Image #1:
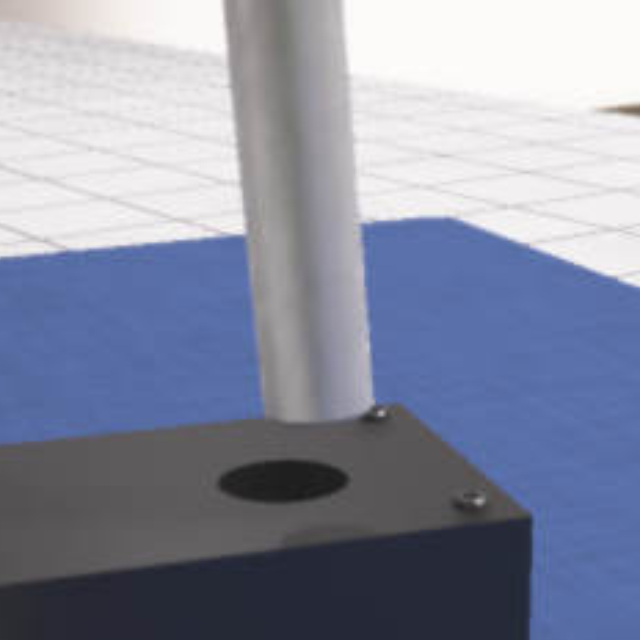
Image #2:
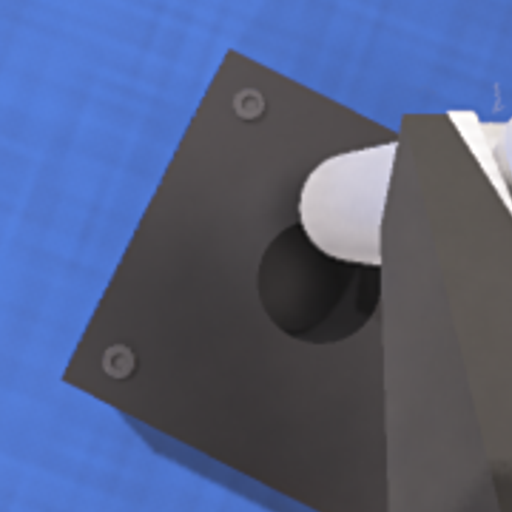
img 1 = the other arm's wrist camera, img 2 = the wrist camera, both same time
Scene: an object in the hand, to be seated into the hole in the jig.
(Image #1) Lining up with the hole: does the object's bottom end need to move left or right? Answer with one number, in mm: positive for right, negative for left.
-5
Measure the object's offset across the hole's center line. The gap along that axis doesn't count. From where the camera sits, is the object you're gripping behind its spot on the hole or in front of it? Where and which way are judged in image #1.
In front
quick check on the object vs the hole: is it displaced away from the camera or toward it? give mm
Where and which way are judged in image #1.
toward the camera, 8 mm
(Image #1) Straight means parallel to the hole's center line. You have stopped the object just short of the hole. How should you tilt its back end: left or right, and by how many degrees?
Right, 2.9°
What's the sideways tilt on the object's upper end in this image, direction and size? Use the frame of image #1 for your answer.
Left, 2.9°
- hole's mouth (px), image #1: (283, 480)
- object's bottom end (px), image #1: (319, 417)
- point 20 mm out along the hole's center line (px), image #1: (275, 314)
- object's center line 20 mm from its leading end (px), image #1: (303, 236)
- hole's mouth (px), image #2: (319, 281)
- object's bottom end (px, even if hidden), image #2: (350, 207)
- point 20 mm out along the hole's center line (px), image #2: (354, 283)
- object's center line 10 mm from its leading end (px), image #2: (373, 206)
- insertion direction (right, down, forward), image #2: [-0.01, 0.06, 1.00]
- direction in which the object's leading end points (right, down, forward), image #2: [-0.04, 0.01, 1.00]
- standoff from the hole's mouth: 10 mm
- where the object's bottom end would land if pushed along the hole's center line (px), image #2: (333, 211)
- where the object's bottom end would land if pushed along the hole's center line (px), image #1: (322, 501)
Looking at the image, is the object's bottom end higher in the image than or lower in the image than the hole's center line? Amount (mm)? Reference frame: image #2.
9 mm higher
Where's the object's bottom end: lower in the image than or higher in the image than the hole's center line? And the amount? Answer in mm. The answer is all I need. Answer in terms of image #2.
9 mm higher
